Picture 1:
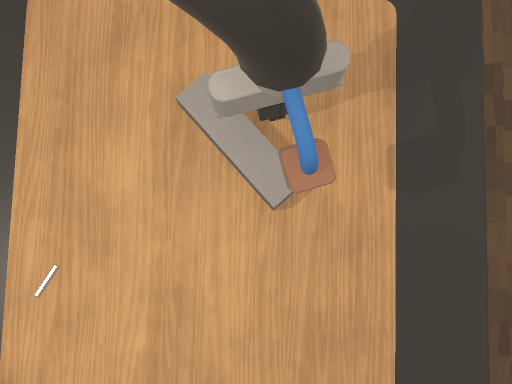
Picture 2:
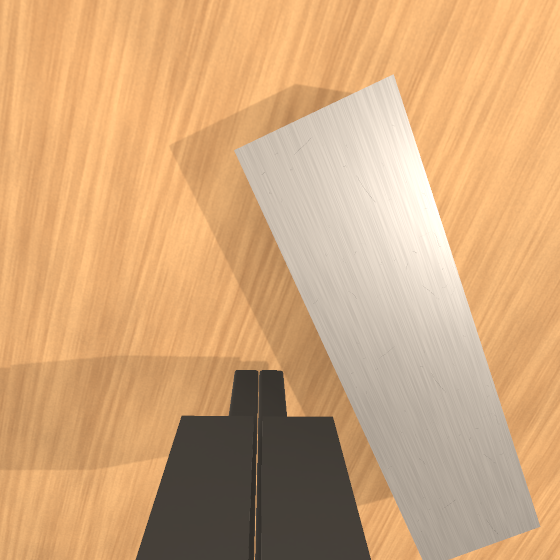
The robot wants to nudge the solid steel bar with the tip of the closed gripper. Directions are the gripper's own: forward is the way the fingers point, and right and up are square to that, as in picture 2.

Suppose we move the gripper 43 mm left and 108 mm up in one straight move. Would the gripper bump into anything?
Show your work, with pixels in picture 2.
Path of the gripper's tip: [258, 394] to [95, 15]
Height above the table: 7 mm to 7 mm
Nothing is in the way.
Answer: No.
